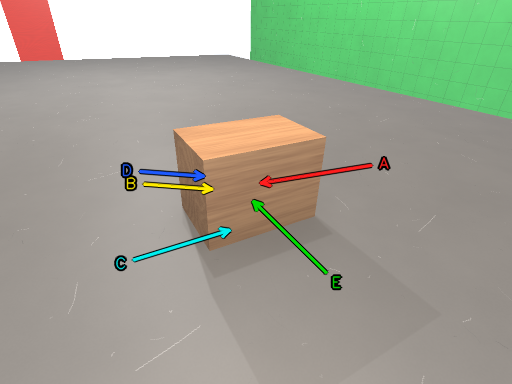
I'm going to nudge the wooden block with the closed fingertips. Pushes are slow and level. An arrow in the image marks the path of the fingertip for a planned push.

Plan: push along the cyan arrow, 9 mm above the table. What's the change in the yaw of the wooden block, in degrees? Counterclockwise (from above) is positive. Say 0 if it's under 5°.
13
